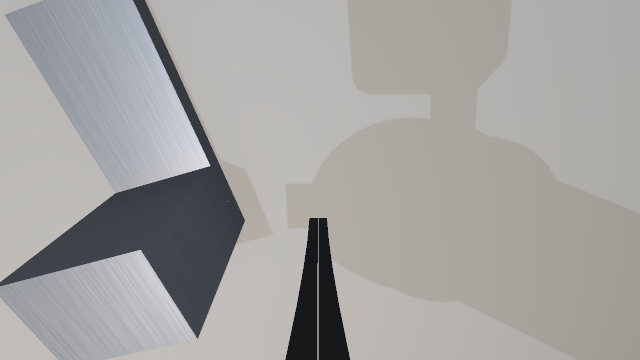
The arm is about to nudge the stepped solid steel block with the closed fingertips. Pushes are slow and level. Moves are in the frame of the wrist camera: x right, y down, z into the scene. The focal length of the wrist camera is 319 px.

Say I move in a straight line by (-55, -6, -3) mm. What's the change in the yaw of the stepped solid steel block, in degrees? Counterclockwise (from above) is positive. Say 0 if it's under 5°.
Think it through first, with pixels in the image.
The push goes from (318, 223) to (159, 208).
In the image, it goes mostly left.
The center of mass is at (147, 209). Projected to the push's height, it's at (132, 225).
The push's line passes above the center of mass.
Pushing left, above the center of mass, turns it counterclockwise.
Answer: 6
